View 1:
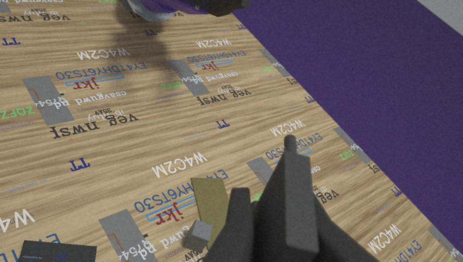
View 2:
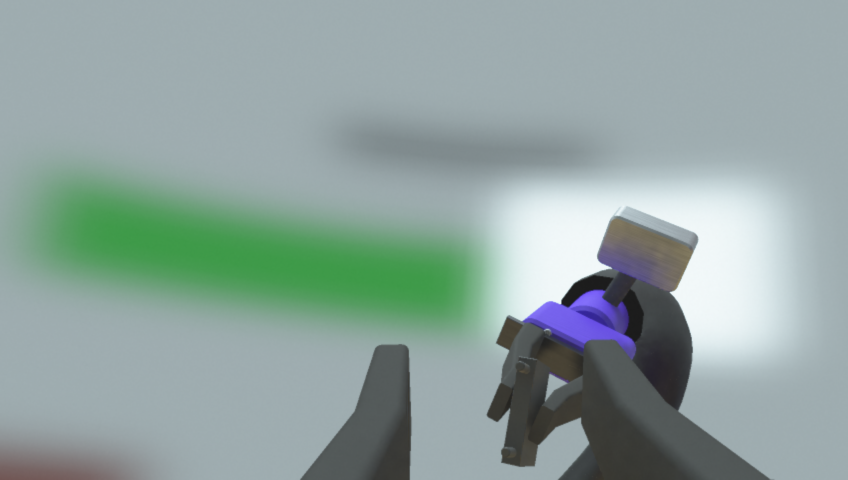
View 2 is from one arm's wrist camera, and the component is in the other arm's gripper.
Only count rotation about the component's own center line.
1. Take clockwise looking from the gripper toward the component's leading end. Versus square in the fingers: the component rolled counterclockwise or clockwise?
Clockwise
